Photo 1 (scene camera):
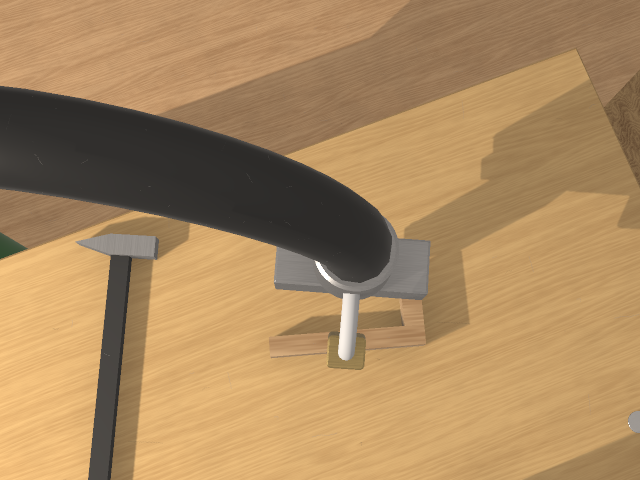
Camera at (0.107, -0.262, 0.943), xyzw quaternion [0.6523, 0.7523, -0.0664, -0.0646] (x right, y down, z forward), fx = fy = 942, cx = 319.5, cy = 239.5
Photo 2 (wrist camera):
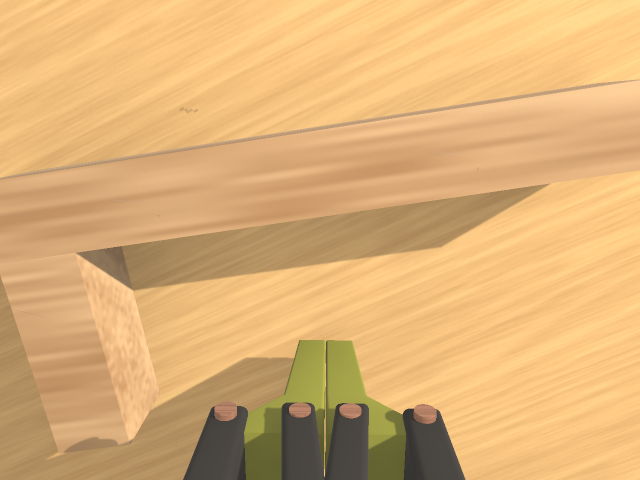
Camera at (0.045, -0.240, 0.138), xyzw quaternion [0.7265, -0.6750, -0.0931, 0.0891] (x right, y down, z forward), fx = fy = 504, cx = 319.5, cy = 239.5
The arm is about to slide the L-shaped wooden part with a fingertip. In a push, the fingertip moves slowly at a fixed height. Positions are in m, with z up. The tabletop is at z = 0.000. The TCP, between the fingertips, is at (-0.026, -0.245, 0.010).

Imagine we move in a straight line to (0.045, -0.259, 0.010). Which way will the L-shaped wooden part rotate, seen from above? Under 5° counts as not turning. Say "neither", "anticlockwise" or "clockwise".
anticlockwise

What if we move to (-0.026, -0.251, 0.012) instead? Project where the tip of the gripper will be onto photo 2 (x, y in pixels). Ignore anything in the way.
(348, 376)
